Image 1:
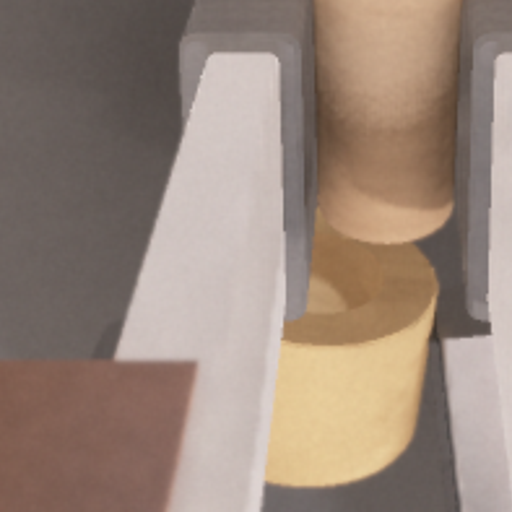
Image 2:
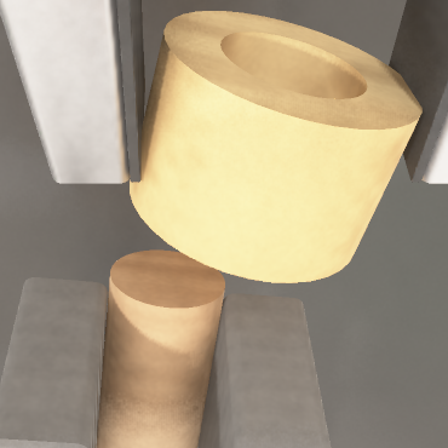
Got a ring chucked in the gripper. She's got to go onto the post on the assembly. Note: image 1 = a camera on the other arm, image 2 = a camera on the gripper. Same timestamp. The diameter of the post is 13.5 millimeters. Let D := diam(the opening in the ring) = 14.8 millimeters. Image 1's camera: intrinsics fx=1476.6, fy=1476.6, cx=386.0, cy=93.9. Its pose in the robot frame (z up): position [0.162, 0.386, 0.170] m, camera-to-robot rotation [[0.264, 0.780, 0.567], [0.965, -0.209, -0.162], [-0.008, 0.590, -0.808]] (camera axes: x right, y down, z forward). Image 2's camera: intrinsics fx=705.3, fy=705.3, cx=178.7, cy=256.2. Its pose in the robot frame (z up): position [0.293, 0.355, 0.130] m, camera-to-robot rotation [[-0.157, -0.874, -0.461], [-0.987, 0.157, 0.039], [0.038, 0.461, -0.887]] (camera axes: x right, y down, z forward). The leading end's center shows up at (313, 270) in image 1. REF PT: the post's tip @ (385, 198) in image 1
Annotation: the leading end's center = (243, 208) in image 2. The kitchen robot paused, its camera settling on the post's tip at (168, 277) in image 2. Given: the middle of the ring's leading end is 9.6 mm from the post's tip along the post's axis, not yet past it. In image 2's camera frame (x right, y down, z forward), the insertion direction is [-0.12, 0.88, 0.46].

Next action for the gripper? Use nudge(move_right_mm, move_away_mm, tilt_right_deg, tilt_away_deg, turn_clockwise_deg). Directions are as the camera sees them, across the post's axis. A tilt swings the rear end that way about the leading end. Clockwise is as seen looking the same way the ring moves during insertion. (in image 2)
nudge(-7.3, -0.8, -8, 8, 0)
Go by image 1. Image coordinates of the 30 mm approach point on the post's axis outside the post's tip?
(383, 407)
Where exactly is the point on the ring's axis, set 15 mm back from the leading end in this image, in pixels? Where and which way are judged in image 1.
(299, 387)
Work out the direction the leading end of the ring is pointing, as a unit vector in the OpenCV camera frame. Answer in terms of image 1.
[0.12, -0.89, -0.45]
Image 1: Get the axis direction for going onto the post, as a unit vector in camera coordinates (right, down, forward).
[0.01, -0.81, -0.58]
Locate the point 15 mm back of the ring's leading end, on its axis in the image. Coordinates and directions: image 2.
(286, 84)
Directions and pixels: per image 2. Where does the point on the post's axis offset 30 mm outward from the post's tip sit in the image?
(202, 8)
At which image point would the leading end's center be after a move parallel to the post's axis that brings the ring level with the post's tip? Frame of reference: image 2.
(230, 283)
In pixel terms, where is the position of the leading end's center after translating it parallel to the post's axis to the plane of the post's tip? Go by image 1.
(311, 198)
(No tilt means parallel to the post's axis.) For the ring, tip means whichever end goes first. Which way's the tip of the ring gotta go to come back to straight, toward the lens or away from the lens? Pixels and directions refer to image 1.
Toward
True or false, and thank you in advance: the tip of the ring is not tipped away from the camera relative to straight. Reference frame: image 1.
False
